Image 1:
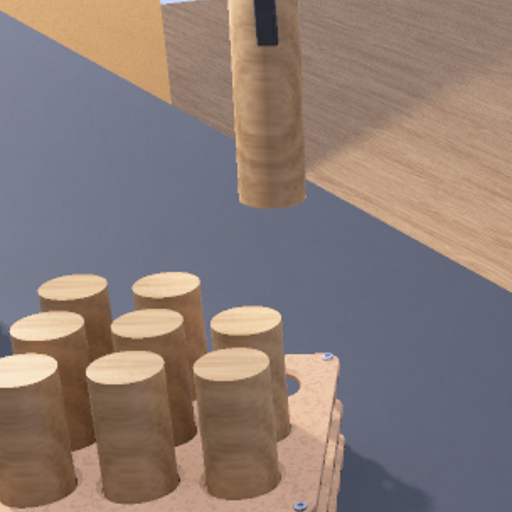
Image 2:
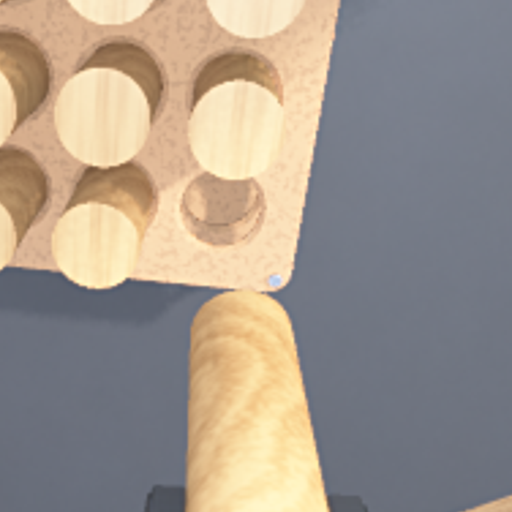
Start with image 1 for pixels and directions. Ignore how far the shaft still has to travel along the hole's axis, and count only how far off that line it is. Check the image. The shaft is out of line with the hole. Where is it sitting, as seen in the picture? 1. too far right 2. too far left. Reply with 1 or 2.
1
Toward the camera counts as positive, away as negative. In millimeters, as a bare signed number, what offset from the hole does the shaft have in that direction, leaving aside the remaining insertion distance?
-5.1
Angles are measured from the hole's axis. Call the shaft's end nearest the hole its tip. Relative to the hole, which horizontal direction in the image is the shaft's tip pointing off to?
Left
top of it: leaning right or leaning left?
right
